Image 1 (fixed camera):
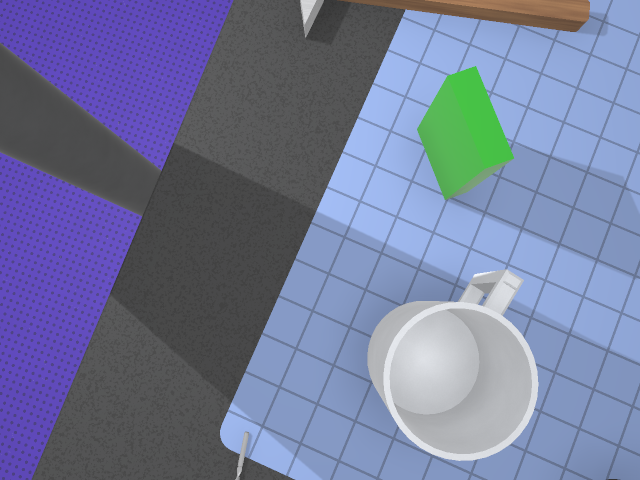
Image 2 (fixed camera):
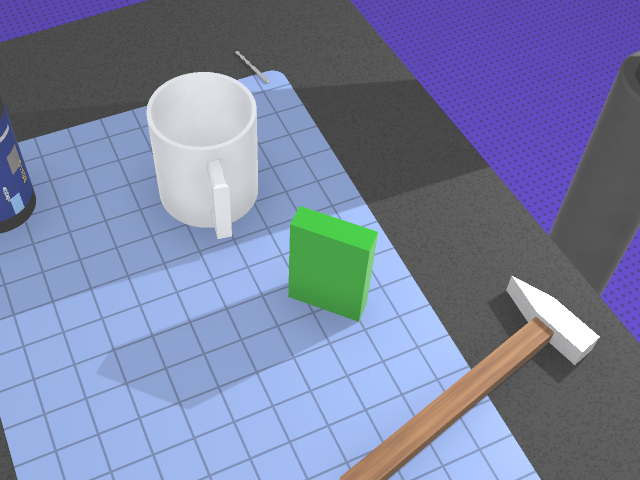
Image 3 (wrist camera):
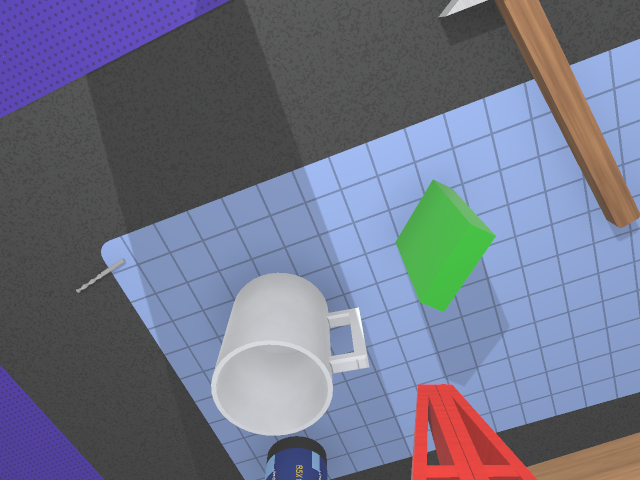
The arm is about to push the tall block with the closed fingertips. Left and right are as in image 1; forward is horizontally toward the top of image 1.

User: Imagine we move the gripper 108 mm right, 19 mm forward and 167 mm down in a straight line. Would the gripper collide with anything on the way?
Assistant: No
